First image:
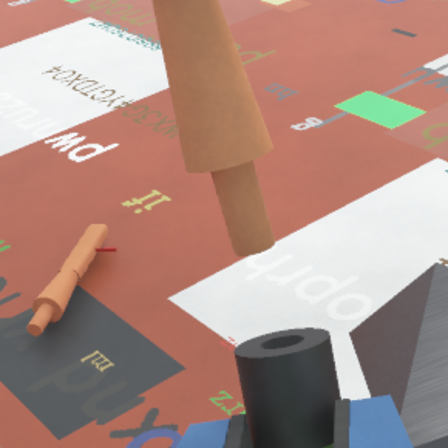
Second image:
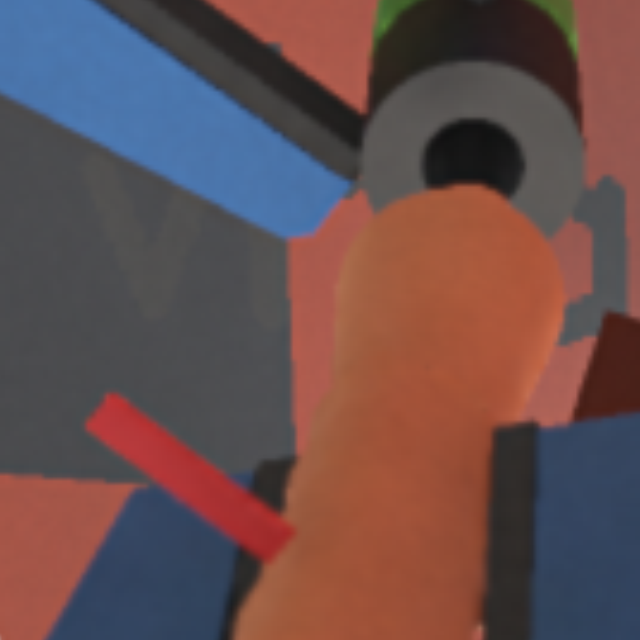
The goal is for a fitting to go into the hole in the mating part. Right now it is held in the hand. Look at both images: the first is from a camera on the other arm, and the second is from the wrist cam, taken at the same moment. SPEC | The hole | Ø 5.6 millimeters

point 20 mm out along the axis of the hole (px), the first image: (253, 184)
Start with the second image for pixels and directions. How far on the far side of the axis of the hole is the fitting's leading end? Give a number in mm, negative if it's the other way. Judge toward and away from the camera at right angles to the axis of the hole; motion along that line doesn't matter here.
-1.4
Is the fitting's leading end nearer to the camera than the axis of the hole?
yes
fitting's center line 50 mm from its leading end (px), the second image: (367, 608)
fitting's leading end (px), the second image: (468, 232)
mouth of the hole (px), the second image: (472, 165)
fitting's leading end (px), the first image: (255, 248)
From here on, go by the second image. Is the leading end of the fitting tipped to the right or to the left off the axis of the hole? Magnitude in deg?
right, 4 degrees
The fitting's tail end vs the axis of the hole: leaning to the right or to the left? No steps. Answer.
left
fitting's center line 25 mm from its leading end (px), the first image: (198, 47)
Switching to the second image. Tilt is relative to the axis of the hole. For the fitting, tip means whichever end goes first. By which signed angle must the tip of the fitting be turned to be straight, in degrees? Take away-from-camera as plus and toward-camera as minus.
-8°
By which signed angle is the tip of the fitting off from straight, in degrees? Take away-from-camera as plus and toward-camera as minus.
+8°
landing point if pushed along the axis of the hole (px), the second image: (470, 141)
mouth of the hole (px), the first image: (282, 342)
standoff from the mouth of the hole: 12.3 mm
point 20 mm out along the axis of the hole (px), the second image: (470, 321)
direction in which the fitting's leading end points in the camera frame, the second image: [0.05, -0.22, 0.97]
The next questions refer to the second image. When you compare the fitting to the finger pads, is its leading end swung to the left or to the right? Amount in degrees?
right, 1 degree
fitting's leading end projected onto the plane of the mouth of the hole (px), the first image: (272, 345)
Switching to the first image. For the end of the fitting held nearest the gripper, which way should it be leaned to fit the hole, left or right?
right
